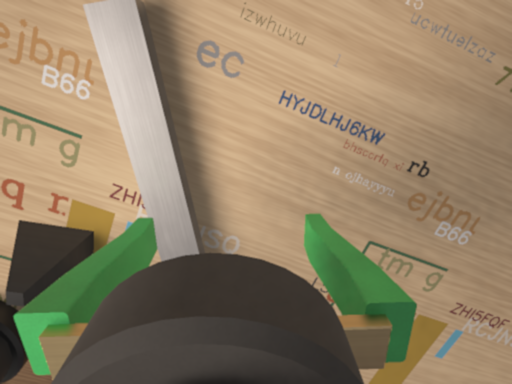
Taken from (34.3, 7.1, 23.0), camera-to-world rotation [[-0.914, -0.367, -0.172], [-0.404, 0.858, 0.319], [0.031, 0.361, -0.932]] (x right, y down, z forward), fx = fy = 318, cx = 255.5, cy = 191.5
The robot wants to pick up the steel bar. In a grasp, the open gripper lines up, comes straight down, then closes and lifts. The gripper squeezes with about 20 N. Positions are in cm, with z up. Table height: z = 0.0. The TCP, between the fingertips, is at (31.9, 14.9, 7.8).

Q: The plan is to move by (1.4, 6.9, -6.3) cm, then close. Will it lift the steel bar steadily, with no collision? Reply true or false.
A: false

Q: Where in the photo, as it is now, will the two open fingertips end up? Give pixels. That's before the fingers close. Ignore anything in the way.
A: (132, 260) and (234, 257)

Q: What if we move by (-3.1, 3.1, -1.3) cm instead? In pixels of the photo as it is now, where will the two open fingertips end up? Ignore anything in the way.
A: (195, 281) and (323, 277)

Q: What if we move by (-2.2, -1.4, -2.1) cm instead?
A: (207, 209) and (341, 206)

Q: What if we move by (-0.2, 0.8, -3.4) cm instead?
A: (168, 220) and (292, 217)

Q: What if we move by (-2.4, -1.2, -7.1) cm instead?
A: (216, 185) and (323, 183)

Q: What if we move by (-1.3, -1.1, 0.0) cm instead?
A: (185, 225) and (335, 222)

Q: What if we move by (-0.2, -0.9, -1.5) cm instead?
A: (170, 209) and (309, 205)

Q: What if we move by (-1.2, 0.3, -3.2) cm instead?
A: (185, 219) and (309, 216)
